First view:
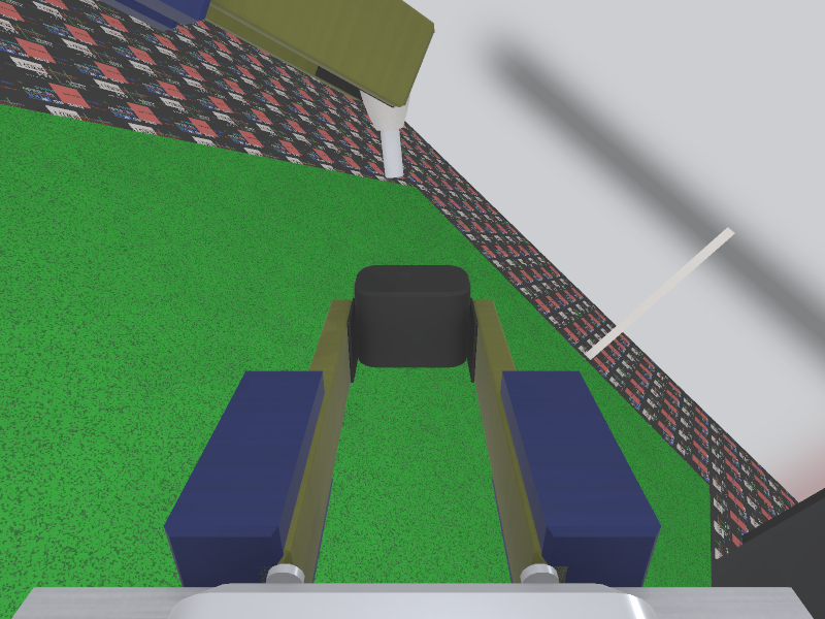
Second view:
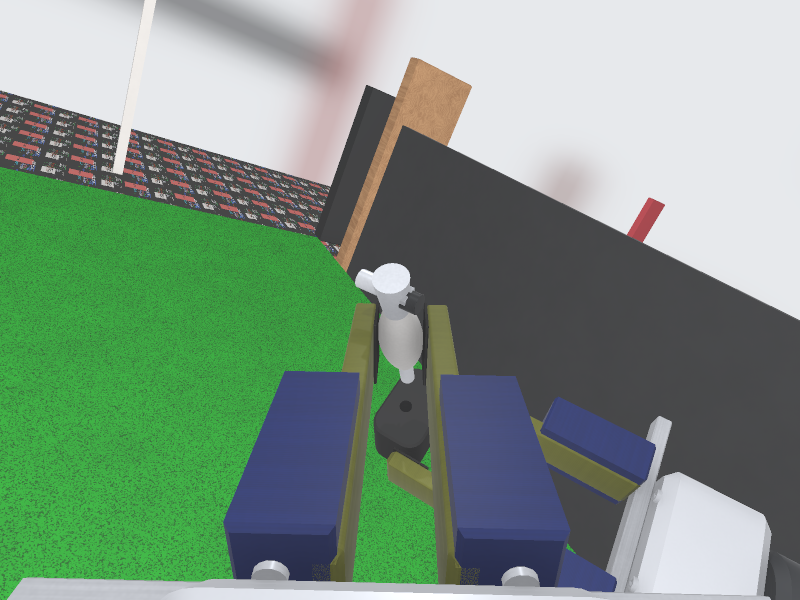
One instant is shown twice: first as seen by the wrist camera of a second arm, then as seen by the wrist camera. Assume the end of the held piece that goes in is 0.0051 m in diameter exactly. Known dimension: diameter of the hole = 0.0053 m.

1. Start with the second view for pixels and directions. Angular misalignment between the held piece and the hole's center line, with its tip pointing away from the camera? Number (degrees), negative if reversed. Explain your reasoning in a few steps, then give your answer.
If it were straight, the held piece would be seen about 29° from end-on
It's seen about 27° from end-on
Its rear end leans 29 - 27 = 2° nearer to the camera, so its tip points further from the camera
Answer: 2
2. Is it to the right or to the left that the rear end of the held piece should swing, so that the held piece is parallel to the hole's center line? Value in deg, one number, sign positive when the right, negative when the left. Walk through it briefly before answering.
Tip at (407, 377)
50 mm back along its center line: (394, 296)
If it were straight, that would be at (411, 289)
The difference has a component of 17.3 px to the left
At about 3.55 px/mm, that's 17.3 / 3.55 = 4.9 mm
Its rear end leans asin(4.9 / 50) = 6° that way, so its tip points to the right
Answer: 6
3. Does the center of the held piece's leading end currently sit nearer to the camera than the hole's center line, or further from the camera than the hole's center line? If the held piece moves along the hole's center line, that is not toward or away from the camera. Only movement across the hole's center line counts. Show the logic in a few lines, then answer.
The second view: tip at (407, 377), hole at (405, 406)
The first view: tip at (394, 176), hole at (405, 274)
Let g be the gap along the axis, d the offset away from the second view's camera, and s the offset to the right in the second view
s ≈ 0.2 mm
In the second view it looks 10.2 mm out along the axis: 0.44 g + 0.9 d = 10.2
In the first view it looks 27.1 mm out along the axis: 0.92 g + 0.18 d - 0.34 s = 27.1
Solving: g = 30.2 mm, d = -3.4 mm
Answer: Nearer
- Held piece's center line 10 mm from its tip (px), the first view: (390, 138)
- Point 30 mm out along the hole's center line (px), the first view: (405, 175)
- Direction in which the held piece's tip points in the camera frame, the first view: [0.09, 0.92, 0.39]
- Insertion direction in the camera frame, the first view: [0.00, 0.89, 0.45]
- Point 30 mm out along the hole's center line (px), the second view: (407, 369)
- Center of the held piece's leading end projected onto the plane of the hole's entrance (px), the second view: (405, 414)
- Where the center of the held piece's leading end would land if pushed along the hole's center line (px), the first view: (396, 277)
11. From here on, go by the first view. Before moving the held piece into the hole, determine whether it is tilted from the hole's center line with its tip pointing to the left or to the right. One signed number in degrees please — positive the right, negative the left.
5
